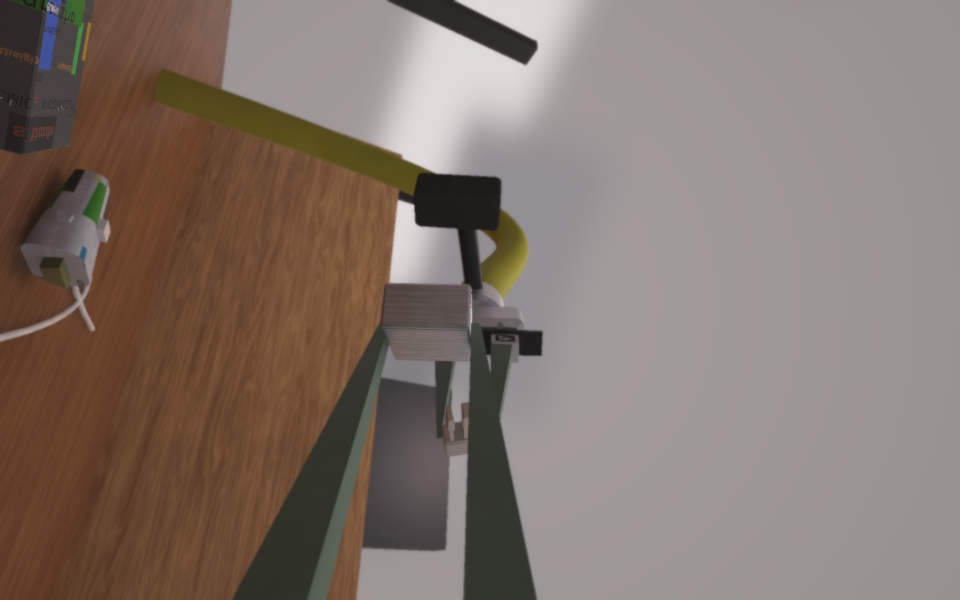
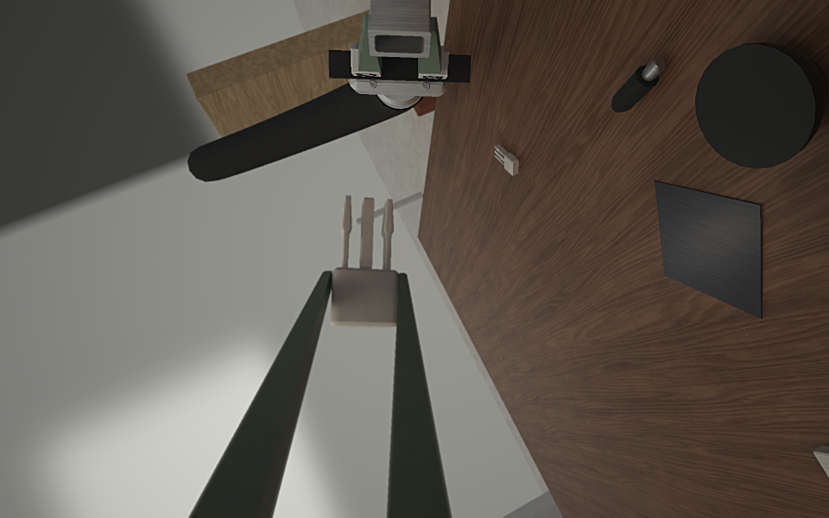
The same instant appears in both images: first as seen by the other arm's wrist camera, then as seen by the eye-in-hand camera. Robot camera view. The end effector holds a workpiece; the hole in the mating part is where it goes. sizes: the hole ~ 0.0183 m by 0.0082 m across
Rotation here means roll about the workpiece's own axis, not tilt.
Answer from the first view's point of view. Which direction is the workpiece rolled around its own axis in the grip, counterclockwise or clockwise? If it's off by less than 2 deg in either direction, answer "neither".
counterclockwise
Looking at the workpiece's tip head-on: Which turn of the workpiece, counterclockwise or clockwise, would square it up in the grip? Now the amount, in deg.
11 deg clockwise
